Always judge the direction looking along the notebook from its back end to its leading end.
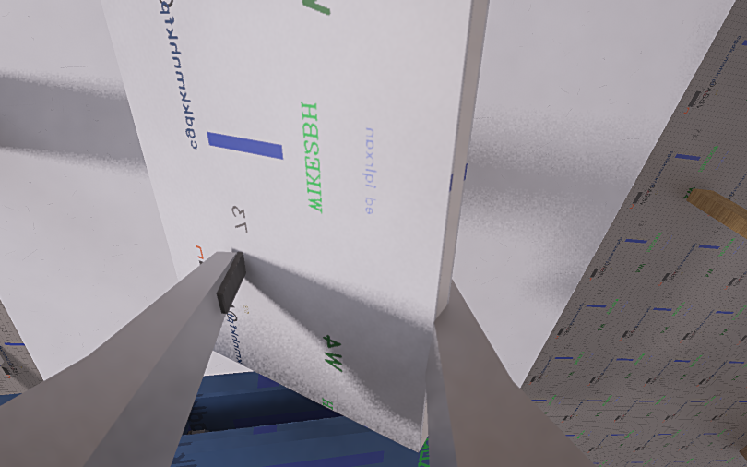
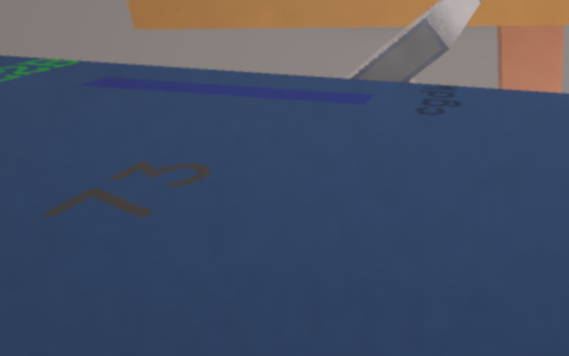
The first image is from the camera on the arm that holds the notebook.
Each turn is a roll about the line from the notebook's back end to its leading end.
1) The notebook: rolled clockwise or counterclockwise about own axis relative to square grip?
clockwise
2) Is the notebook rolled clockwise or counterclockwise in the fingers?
clockwise
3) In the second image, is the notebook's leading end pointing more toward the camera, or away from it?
toward
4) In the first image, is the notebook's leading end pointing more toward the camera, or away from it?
away
